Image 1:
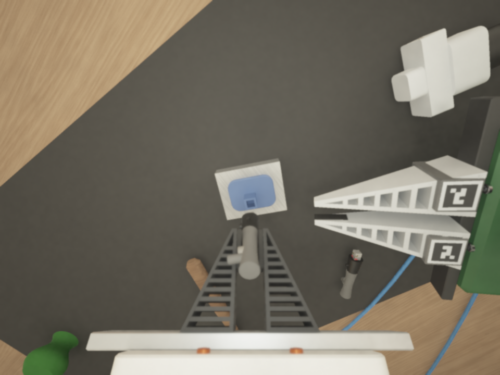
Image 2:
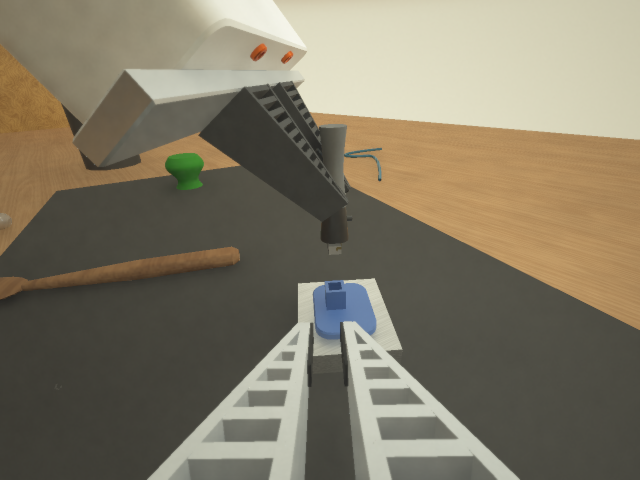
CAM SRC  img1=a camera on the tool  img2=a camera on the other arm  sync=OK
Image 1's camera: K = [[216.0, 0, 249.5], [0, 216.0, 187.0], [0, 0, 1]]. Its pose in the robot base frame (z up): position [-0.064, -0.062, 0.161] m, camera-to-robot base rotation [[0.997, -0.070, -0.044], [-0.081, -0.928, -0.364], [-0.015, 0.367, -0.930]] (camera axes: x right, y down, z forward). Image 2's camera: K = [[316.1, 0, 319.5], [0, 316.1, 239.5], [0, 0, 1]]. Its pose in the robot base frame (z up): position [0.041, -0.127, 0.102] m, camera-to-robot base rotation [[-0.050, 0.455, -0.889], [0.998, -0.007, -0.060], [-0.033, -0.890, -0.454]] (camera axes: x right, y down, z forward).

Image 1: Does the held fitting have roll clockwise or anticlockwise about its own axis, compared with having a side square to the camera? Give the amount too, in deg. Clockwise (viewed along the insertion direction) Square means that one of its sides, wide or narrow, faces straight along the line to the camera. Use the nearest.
Unclear from this view: probably between 1° anticlockwise and 37° anticlockwise. A closer look or another angle would help.
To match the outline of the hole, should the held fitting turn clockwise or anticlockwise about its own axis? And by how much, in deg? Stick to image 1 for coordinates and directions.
Can't tell exactly from this view: probably between 25° clockwise and 8° anticlockwise. A closer look or another angle would help.
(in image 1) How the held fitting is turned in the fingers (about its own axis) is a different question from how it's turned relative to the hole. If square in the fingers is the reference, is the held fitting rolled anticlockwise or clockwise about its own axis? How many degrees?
Hard to tell from this view: probably between 14° clockwise and 19° anticlockwise. I'd look again from closer, or from another side.
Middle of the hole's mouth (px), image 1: (250, 203)
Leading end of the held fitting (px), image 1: (250, 215)
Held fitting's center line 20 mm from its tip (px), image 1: (250, 233)
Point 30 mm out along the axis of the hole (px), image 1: (250, 226)
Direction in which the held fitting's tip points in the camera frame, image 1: [0.01, -0.37, 0.93]
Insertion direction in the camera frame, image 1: [0.01, -0.37, 0.93]
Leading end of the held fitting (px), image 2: (334, 251)
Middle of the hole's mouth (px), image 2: (335, 286)
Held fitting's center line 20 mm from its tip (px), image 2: (334, 205)
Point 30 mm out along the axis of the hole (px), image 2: (334, 222)
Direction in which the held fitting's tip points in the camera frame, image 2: [0.03, 0.89, 0.46]
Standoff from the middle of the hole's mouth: 17.1 mm
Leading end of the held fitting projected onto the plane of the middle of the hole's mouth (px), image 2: (335, 286)
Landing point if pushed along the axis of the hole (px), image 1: (250, 203)
